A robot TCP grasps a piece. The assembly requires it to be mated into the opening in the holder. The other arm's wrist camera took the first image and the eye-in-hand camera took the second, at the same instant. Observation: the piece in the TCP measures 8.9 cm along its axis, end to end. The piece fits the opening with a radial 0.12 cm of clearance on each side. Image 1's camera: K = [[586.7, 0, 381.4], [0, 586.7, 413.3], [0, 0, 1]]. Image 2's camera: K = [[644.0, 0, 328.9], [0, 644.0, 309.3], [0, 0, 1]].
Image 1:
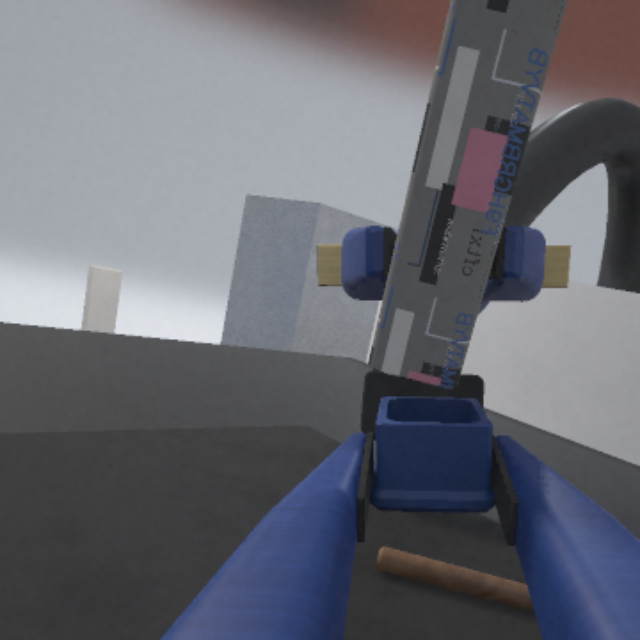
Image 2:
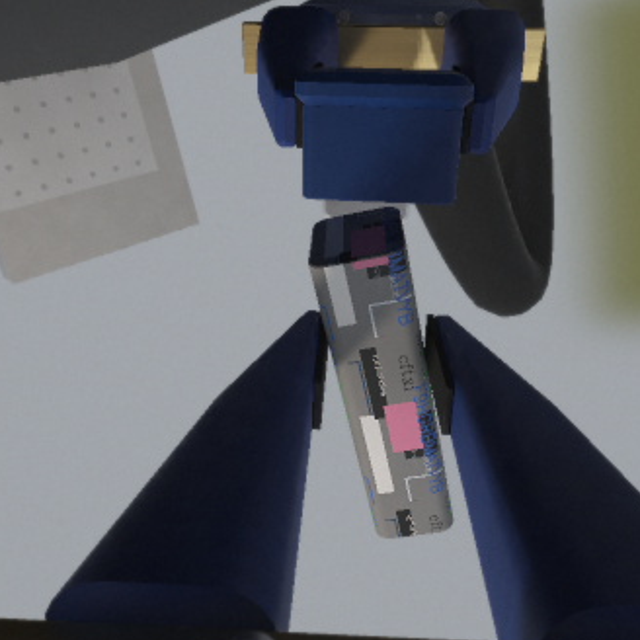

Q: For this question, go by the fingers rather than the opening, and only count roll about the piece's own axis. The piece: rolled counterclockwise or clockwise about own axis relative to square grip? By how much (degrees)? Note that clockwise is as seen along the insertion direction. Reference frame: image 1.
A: 1° clockwise
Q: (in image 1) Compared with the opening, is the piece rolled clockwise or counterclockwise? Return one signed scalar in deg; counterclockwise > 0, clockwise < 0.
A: -3
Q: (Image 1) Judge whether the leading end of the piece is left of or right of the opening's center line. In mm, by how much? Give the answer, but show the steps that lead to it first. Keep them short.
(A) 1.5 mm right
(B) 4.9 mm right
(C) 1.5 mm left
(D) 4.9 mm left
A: Leading end at (414, 364), opening at (431, 409)
Gap along the axis ≈ 14.1 mm
Pushed straight in, it lands at (413, 415)
Its miss has a component of 17.6 px left
Scale that way ≈ 3.56 px/mm
Offset = 17.6 / 3.56 = 4.9 mm
Answer: D
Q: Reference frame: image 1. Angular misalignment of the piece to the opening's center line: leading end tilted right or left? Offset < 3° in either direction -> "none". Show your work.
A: Leading end at (414, 364)
50 mm back along its center line: (465, 168)
If it were straight, that would be at (418, 166)
The difference has a component of 46.0 px right
At about 4.09 px/mm, that's 46.0 / 4.09 = 11.2 mm
Its rear end leans asin(11.2 / 50) = 13° that way, so its leading end points left
Answer: Left
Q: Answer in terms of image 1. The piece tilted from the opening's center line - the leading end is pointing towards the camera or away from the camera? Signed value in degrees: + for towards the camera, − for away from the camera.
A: -7
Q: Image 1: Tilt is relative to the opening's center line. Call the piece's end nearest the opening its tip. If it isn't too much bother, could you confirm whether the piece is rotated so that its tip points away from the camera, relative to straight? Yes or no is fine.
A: Yes
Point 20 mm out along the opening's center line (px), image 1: (433, 339)
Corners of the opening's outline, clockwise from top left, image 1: (388, 397), (469, 399), (483, 423), (385, 421)
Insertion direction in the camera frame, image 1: [-0.01, 0.98, 0.21]
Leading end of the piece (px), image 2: (356, 234)
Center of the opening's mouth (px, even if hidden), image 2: (379, 184)
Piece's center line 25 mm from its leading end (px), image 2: (374, 320)
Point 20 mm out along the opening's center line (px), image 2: (375, 269)
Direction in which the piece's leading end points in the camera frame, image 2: [-0.21, -0.86, -0.47]
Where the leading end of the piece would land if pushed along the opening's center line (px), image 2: (358, 176)
